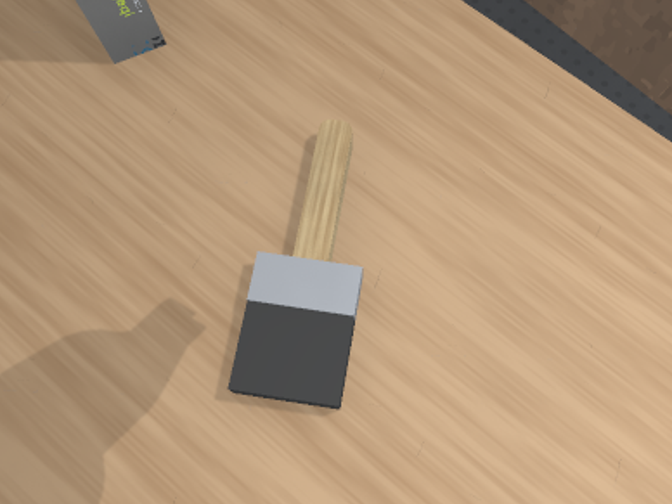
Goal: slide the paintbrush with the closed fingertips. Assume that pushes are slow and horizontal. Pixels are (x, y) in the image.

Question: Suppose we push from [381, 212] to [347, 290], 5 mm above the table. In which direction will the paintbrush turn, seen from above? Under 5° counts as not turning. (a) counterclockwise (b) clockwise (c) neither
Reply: b
